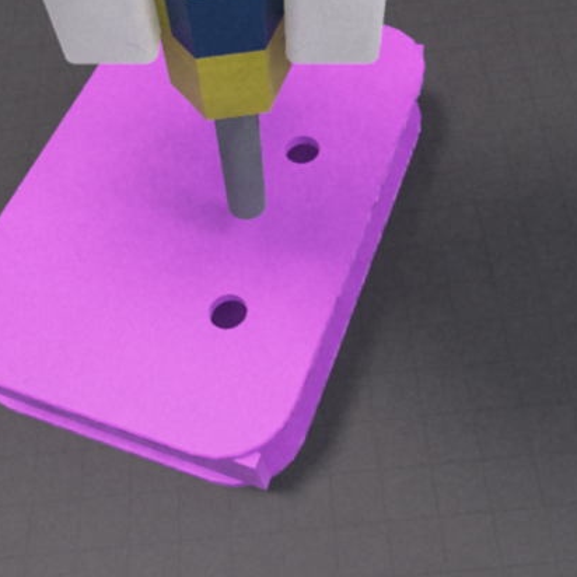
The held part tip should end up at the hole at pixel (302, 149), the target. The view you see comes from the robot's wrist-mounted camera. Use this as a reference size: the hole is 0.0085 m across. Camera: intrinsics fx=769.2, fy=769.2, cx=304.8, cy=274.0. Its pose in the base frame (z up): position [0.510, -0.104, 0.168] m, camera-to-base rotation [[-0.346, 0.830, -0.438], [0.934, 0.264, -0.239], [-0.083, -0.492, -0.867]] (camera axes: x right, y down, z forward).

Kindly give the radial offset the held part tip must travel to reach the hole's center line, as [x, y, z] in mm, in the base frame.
[-25.8, 1.8, 0.0]
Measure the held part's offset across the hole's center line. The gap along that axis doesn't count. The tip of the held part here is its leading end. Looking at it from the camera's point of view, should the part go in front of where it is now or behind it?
behind
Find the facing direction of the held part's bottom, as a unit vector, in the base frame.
[0.00, -0.09, -1.00]
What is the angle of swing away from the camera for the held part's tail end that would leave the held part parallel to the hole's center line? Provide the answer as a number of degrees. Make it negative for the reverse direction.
3
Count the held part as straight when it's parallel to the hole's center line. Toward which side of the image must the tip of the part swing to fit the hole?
Right
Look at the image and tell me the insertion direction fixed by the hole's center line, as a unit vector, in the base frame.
[0.00, 0.00, -1.00]
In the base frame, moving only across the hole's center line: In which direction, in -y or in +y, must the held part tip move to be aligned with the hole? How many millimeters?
+y, 1.8 mm
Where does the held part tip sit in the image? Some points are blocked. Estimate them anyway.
(247, 205)
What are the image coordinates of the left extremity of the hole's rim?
(284, 153)
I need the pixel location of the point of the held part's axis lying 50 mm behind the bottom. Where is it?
(225, 28)
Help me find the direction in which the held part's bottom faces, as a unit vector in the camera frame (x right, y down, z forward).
[0.00, 0.47, 0.89]
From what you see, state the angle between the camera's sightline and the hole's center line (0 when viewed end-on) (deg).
39 deg
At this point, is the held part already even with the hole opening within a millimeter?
no
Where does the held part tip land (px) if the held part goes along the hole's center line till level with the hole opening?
(254, 235)
